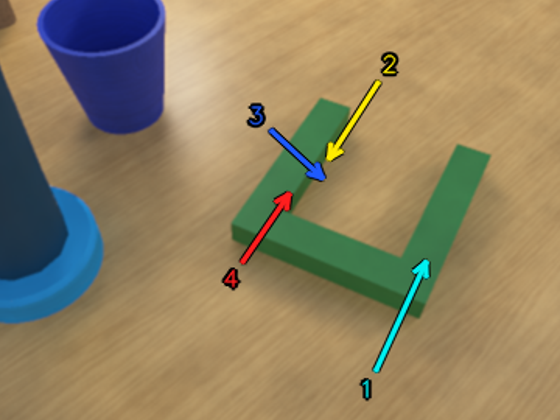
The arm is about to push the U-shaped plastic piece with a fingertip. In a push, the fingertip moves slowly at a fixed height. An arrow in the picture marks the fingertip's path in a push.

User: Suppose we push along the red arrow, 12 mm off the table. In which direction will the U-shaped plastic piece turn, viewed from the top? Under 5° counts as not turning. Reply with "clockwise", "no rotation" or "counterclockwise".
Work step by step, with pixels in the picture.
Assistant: The push goes from (242, 261) to (288, 194).
In the picture, it goes mostly up.
The center of mass is at (357, 209). Projected to the push's height, it's at (358, 205).
The push's line passes left of the center of mass.
Pushing up, left of the center of mass, turns it clockwise.
Answer: clockwise
